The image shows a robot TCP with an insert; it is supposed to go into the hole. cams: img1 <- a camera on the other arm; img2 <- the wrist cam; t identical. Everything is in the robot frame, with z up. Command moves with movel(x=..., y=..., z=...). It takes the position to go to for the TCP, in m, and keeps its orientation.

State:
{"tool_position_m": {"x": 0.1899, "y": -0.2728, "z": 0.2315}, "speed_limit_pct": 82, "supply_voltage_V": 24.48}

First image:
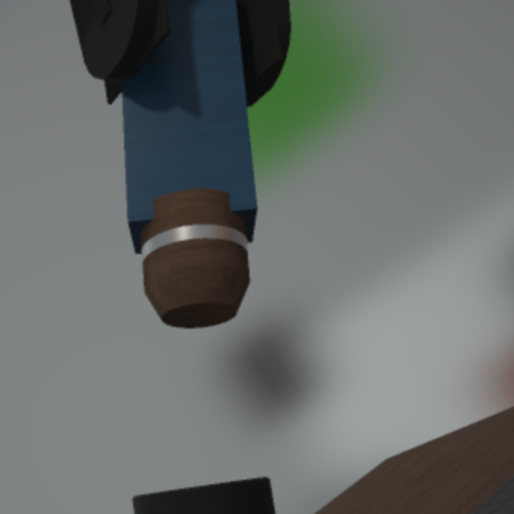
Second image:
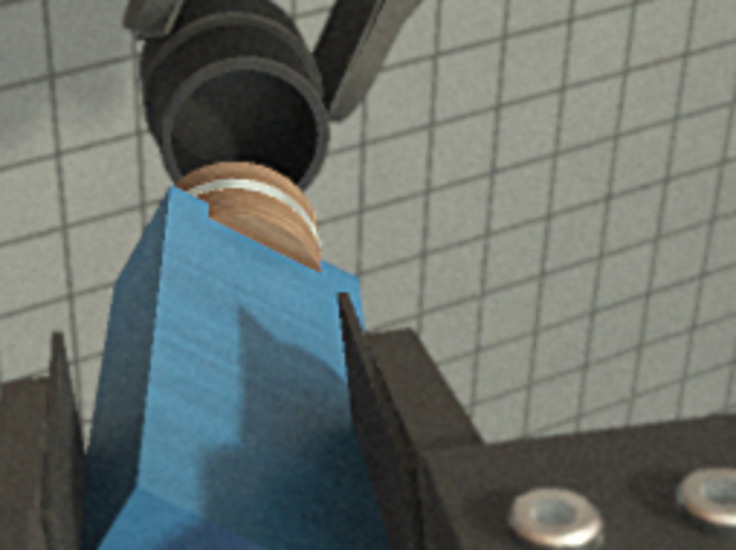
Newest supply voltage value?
24.48 V
